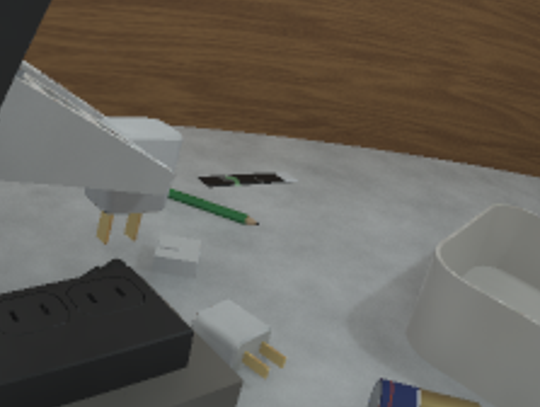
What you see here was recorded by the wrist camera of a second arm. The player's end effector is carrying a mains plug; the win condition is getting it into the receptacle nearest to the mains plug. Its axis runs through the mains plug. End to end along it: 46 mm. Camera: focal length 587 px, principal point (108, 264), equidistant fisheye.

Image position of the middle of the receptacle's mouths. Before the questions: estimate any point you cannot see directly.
(106, 295)
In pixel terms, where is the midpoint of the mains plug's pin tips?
(115, 239)
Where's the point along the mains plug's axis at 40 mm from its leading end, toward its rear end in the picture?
(138, 140)
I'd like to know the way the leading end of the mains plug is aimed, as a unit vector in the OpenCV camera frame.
[-0.19, 0.85, 0.50]
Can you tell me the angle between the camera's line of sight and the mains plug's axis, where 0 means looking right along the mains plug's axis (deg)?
63 deg
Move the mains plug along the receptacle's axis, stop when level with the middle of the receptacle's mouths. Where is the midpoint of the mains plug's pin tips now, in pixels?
(111, 296)
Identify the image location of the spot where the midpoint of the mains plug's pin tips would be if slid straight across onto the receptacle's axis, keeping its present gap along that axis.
(110, 238)
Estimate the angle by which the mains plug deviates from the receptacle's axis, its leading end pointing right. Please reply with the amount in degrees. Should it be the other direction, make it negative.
-7
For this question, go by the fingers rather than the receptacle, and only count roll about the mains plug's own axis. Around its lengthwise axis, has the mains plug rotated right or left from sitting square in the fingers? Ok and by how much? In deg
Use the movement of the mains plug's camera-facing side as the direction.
Hard to tell from this view: probably between 24 deg left and 6 deg right. I'd look again from closer, or from another side.
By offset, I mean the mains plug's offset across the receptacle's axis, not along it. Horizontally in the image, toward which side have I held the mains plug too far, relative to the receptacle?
The right.
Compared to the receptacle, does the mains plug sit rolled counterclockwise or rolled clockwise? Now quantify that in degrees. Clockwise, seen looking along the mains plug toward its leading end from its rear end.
Unclear from this view: somewhere between 18 deg clockwise and 12 deg counterclockwise. I'd look again from closer, or from another side.
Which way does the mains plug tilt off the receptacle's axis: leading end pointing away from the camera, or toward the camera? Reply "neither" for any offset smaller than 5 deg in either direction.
neither
